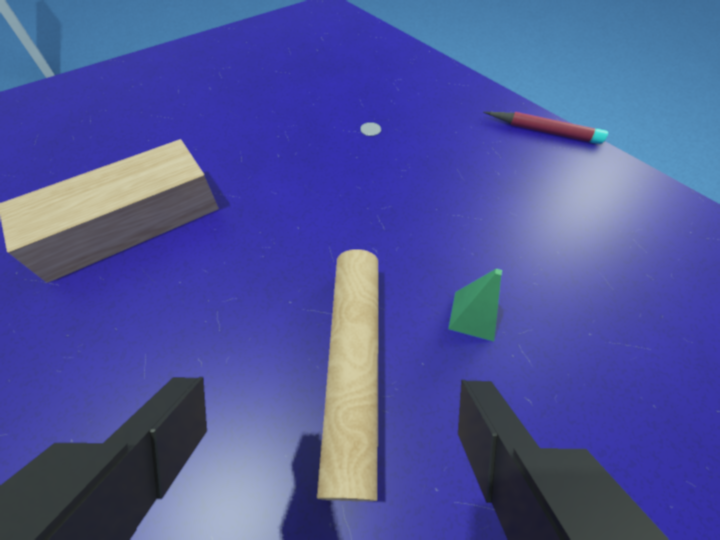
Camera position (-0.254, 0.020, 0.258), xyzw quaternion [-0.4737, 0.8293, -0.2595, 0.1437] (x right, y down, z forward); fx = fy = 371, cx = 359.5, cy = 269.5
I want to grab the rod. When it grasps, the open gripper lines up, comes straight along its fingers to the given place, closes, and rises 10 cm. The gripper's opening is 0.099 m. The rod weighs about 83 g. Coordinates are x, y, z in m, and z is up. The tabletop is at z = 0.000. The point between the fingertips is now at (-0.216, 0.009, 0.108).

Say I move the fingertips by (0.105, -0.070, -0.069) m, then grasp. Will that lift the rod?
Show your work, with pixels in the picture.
Open fingertips: (286, 252) and (421, 254)
Their height above the table: 0.039 m
Way in: clear.
The fingers overlap it by 0.003 m from their tips.
They meet a corner or a slope.
That's too steep for friction to hold.
Answer: No.
